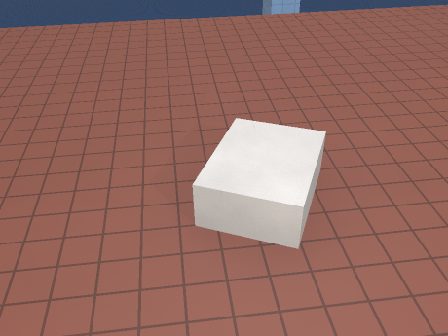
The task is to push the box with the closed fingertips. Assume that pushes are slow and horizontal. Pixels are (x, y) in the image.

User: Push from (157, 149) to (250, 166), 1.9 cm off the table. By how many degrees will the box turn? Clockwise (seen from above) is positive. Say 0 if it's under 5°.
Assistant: 0
